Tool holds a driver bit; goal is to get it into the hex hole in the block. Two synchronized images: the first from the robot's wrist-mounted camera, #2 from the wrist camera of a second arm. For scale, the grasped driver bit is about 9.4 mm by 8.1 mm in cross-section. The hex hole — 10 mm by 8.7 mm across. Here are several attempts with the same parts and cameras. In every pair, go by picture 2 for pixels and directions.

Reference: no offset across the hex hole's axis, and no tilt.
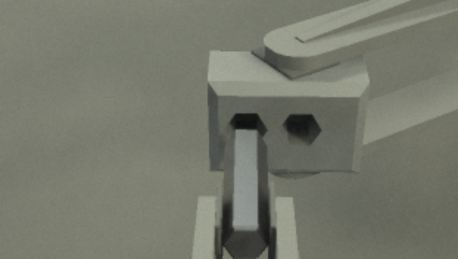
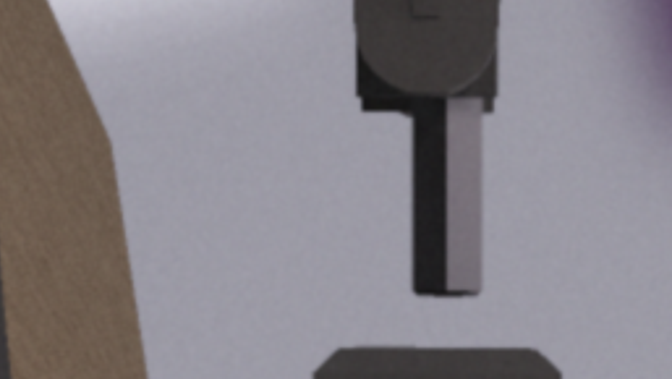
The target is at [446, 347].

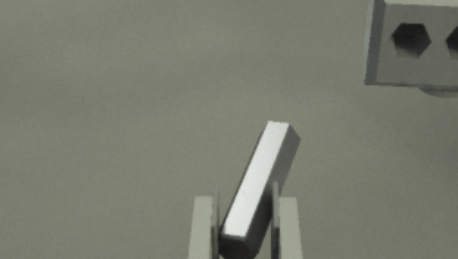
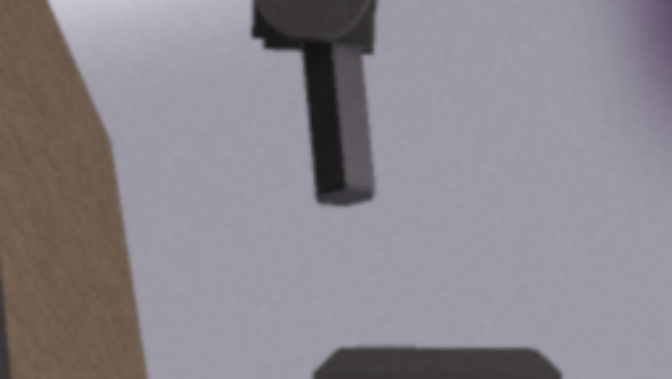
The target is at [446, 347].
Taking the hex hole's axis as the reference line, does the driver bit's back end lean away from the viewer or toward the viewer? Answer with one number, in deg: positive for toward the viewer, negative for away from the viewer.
-12
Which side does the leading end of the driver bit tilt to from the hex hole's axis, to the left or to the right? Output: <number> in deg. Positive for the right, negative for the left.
6
